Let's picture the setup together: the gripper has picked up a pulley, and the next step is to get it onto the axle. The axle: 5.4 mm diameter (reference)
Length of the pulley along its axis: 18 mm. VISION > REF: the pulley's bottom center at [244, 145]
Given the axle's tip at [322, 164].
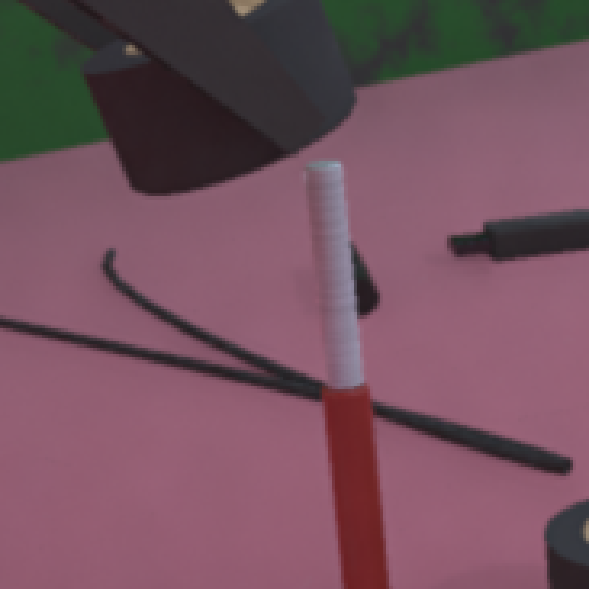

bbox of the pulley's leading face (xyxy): [132, 95, 358, 198]
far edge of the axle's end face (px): [321, 160]
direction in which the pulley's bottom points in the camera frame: [0.35, 0.89, 0.28]
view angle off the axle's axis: 79.4 degrees
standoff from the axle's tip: 4.7 mm
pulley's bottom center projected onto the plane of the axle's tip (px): [248, 178]
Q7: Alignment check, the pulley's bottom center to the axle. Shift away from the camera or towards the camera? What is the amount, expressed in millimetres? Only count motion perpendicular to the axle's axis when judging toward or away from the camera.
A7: Hard to tell from this view: somewhere between 1.0 mm towards and 10.0 mm away. I'd look again from closer, or from another side.
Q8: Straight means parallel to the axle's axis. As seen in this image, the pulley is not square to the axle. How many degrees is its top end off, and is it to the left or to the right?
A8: 14.7 degrees, to the left
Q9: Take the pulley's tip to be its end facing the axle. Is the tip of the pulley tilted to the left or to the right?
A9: The tip is tilted to the right.
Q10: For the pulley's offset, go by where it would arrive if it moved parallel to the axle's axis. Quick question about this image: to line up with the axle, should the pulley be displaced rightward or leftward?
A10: It should be displaced rightward.
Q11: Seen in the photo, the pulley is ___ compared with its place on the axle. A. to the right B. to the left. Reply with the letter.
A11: B
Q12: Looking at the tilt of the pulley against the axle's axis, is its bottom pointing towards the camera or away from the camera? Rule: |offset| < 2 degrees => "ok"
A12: away
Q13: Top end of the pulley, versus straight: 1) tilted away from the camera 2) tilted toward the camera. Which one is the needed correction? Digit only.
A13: 1
